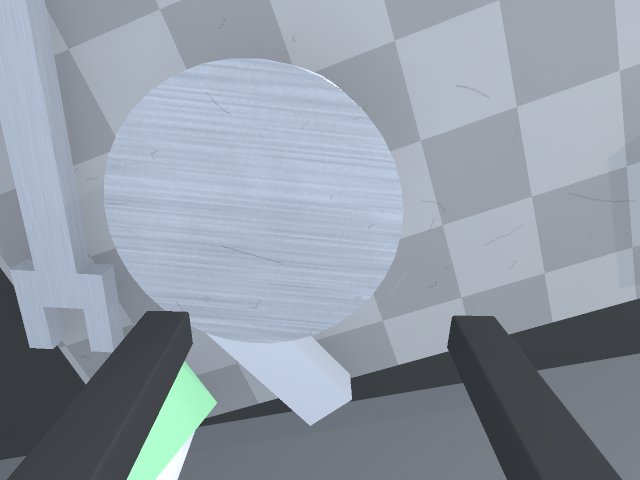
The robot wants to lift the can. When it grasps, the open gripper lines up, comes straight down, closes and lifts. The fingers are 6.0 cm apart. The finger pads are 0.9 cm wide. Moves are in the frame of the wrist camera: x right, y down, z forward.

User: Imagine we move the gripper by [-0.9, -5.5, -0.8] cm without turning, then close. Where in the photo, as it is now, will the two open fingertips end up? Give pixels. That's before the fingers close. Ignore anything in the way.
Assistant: [138, 80] and [420, 83]

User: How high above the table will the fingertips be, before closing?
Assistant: 11.3 cm

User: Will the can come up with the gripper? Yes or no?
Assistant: No

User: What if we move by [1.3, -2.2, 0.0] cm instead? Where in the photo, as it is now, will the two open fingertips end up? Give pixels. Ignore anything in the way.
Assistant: [245, 234] and [504, 237]

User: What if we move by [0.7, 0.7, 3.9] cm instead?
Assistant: [250, 323] and [433, 326]

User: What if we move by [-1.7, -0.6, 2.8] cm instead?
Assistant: [163, 288] and [361, 291]

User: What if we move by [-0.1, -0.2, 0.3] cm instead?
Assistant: [189, 318] and [439, 321]

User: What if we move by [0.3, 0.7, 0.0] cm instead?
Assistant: [204, 360] and [463, 364]

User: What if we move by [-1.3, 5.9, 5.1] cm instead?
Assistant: [200, 463] and [368, 465]

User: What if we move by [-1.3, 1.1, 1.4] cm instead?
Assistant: [157, 359] and [382, 362]
